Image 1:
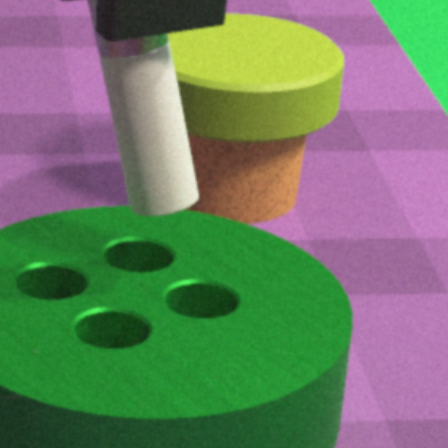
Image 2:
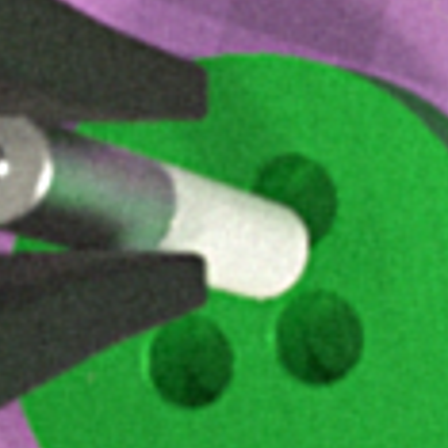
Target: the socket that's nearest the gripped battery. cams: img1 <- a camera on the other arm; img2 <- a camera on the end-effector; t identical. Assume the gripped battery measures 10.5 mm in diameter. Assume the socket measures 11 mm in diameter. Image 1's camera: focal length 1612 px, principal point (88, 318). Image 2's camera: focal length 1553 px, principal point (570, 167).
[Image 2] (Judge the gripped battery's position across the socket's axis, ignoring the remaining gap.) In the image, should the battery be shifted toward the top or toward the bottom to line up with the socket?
Toward the top
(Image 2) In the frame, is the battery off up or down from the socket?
down
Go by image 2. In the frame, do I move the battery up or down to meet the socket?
up
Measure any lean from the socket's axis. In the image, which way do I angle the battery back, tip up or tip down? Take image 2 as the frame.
Tip up
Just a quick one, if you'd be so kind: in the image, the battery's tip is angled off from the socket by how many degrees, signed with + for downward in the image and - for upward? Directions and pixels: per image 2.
+12°
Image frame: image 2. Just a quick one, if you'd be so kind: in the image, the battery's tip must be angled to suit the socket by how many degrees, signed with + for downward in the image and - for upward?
-12°
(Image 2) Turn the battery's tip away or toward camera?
away
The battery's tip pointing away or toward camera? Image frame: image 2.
toward
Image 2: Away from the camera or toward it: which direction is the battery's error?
Toward the camera.
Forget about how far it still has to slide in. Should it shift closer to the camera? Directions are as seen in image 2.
No
